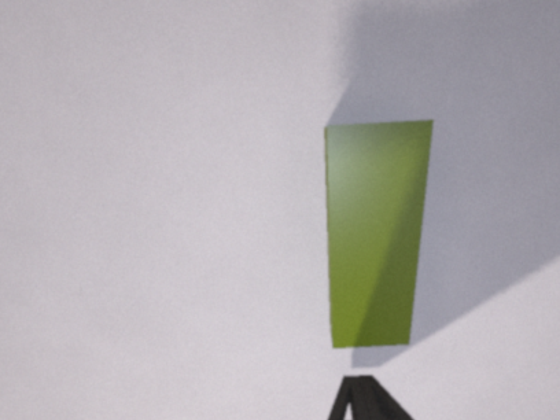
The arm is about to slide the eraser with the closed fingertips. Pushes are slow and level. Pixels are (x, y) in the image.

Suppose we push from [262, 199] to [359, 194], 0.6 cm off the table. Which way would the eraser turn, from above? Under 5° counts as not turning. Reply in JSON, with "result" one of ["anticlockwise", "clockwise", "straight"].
{"result": "clockwise"}
